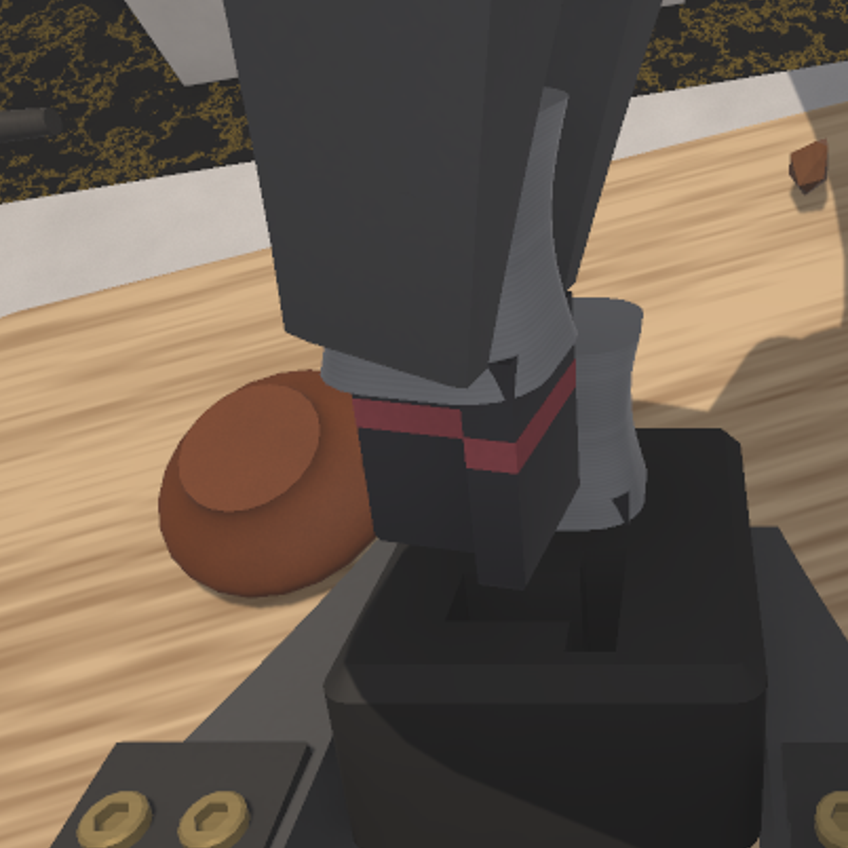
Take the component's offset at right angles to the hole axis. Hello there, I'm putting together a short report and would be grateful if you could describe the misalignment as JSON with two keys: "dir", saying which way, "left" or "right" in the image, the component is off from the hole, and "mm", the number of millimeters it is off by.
{"dir": "left", "mm": 5.5}
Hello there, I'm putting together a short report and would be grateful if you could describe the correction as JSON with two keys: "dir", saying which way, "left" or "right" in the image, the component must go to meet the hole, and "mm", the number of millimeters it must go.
{"dir": "right", "mm": 5.5}
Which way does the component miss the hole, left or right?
left
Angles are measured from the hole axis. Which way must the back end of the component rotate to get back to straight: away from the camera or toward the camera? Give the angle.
Away from the camera, 3°
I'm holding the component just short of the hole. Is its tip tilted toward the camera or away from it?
Away from the camera.
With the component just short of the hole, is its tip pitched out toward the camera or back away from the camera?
Back away from the camera
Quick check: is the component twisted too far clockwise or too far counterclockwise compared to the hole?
clockwise
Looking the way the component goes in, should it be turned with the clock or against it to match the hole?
Against it
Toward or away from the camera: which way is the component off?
Away from the camera
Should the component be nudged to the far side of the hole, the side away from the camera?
No
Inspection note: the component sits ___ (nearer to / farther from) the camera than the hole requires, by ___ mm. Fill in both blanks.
Farther from, 1.3 mm
